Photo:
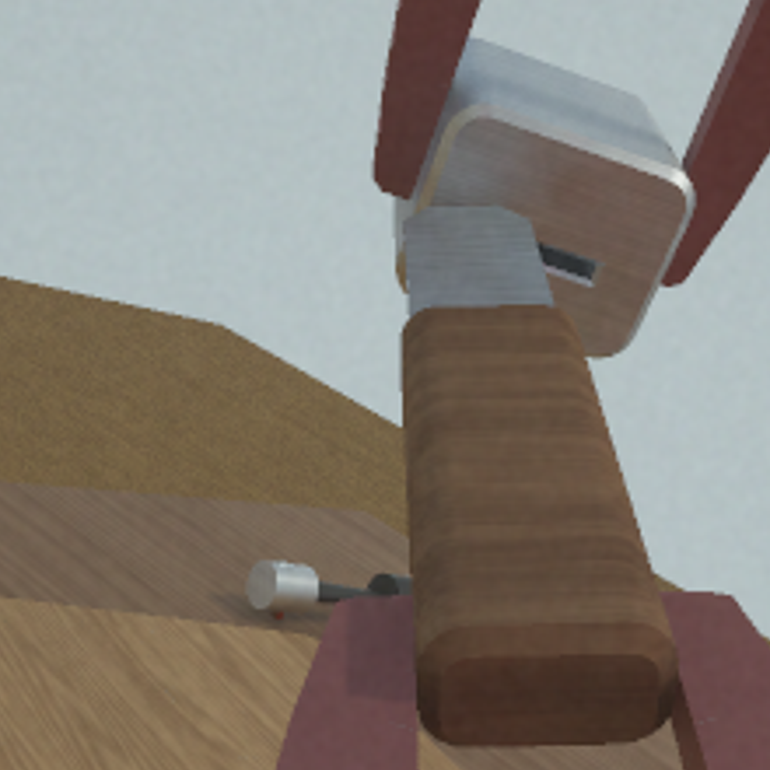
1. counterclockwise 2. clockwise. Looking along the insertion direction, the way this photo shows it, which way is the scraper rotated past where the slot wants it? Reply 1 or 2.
1
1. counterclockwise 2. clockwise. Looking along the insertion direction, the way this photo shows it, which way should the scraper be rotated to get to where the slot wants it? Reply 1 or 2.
2
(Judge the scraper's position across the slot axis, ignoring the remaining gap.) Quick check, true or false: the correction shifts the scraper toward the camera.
False
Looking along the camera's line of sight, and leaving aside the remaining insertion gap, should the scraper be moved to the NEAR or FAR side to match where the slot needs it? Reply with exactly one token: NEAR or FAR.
FAR
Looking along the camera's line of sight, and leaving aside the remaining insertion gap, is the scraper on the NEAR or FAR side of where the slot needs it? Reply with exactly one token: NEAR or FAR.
NEAR
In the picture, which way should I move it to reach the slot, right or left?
right
